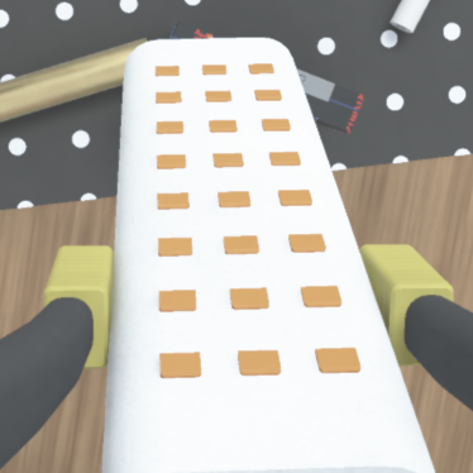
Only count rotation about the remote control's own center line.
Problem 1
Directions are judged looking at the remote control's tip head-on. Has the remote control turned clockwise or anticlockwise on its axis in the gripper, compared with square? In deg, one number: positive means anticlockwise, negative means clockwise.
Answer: -1.7
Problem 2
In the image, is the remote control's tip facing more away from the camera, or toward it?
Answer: Away
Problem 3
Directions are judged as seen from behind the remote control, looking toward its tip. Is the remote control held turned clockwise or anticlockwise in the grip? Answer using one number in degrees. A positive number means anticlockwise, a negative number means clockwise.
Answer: 1.7
